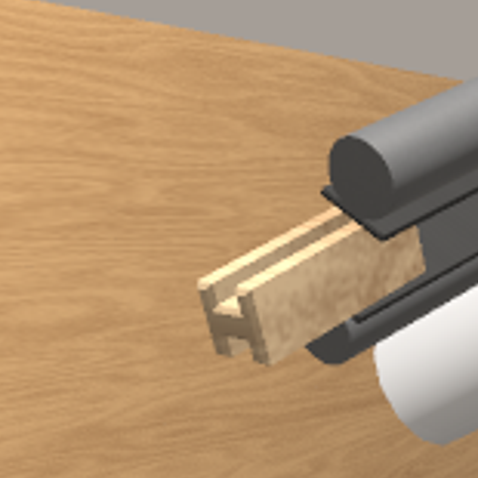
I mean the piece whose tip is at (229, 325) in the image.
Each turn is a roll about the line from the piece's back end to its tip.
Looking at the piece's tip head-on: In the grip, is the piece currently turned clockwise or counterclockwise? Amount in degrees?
31.4 degrees counterclockwise
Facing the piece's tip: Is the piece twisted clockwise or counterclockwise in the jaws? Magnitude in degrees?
31.4 degrees counterclockwise
